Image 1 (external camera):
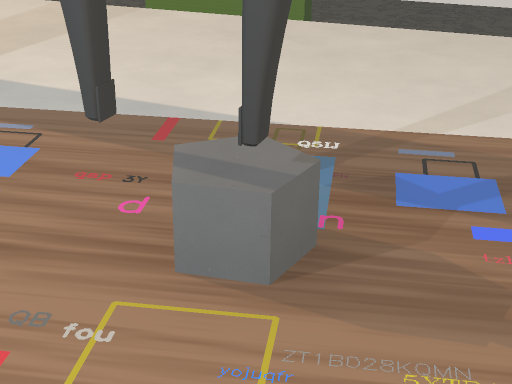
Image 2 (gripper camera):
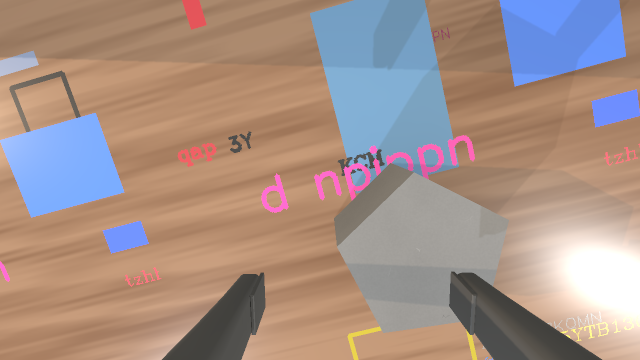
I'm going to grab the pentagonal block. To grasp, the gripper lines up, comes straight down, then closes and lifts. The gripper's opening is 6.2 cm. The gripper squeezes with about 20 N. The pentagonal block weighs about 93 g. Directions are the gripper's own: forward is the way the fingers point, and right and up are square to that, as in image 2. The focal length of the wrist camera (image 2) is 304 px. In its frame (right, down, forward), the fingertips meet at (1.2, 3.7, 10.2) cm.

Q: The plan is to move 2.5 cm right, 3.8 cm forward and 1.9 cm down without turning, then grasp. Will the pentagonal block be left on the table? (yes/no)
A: no

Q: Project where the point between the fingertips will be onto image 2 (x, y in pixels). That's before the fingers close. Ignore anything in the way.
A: (401, 286)

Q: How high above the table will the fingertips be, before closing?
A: 1.3 cm

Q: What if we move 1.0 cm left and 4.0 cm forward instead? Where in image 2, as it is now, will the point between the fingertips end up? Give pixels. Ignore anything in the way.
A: (325, 246)

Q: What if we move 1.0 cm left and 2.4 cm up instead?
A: (327, 221)

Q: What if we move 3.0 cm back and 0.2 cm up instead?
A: (369, 345)
